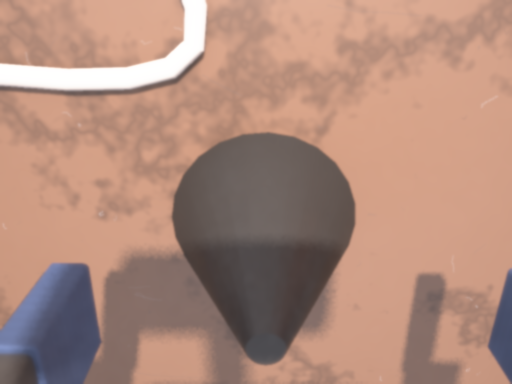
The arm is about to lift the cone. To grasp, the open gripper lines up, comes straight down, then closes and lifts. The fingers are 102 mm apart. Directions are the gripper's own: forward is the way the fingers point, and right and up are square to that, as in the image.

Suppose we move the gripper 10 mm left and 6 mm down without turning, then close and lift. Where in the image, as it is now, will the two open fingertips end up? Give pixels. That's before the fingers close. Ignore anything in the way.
[62, 321] and [453, 325]

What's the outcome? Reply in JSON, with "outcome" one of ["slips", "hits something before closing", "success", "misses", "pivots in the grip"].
{"outcome": "success"}

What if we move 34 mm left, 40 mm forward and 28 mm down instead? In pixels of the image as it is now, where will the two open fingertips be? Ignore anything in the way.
[47, 297] and [331, 300]
